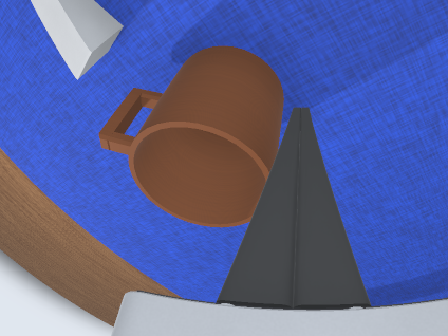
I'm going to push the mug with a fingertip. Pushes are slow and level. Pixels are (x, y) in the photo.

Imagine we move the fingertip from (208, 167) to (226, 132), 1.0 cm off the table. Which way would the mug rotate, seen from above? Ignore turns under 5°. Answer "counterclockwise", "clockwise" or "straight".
counterclockwise
